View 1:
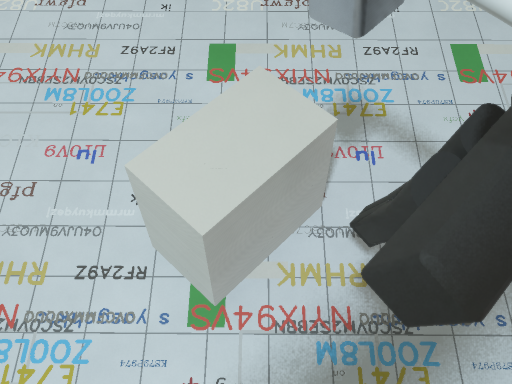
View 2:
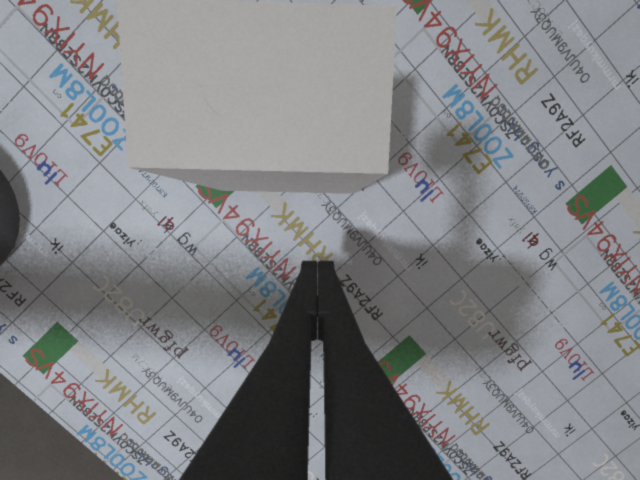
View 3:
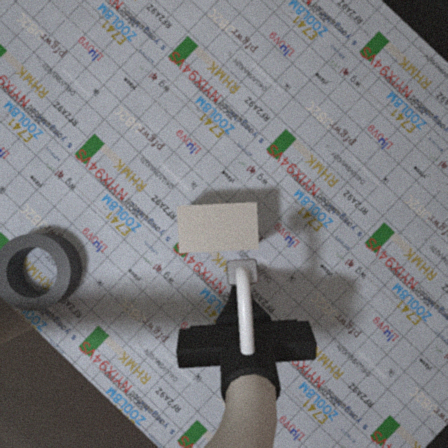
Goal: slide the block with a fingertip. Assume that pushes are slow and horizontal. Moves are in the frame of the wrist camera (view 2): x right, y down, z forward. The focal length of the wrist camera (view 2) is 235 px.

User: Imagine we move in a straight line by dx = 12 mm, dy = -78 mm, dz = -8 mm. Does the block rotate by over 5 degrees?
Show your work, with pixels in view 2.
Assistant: The push goes from (317, 273) to (339, 129).
In view 2, it goes mostly up.
The center of mass is at (278, 131). Projected to the push's height, it's at (272, 118).
The push's line passes right of the center of mass.
Pushing up, right of the center of mass, turns it counterclockwise.
Answer: Yes.

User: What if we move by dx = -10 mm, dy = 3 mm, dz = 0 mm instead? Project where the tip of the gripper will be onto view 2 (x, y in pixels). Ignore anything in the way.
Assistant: (299, 278)

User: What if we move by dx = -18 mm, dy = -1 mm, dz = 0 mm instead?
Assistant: (285, 271)

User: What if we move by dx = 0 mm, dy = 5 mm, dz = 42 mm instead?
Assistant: (317, 272)

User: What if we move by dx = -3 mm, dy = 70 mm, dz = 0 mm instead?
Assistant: (311, 396)
